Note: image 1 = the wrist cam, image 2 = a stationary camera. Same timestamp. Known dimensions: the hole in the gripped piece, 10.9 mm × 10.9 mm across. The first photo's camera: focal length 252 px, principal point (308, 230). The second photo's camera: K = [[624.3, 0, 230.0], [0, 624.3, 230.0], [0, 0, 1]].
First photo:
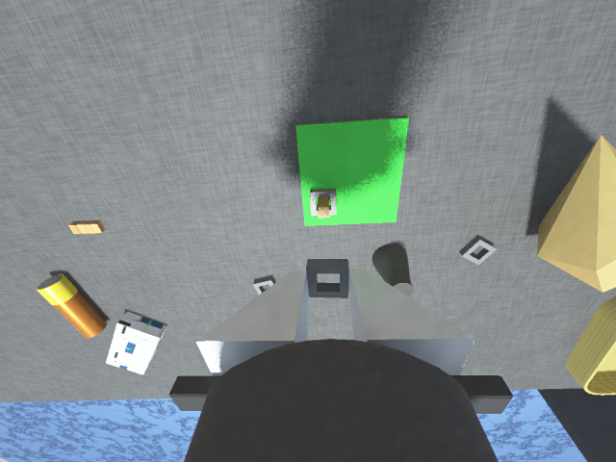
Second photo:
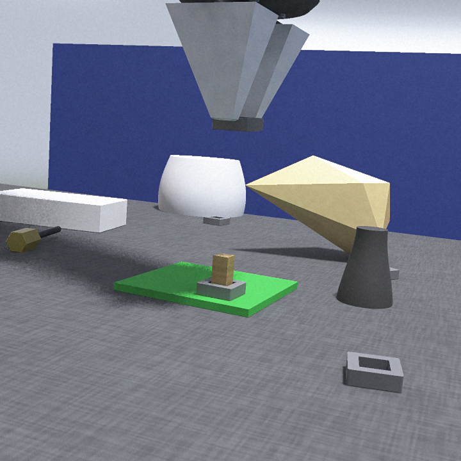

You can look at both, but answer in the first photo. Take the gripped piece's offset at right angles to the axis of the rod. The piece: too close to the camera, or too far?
Too far
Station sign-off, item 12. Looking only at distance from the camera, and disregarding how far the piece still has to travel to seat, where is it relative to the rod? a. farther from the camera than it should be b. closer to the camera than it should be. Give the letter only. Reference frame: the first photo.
a
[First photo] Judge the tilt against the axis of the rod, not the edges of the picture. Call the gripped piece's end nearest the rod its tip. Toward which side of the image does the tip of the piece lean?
Right
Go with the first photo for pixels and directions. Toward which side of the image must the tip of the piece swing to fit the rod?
Left
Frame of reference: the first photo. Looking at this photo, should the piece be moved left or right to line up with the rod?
It should be moved left.
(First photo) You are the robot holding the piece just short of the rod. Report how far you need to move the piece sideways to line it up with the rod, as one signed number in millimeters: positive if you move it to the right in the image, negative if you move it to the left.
-1.3 mm
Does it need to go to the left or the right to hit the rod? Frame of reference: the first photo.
left
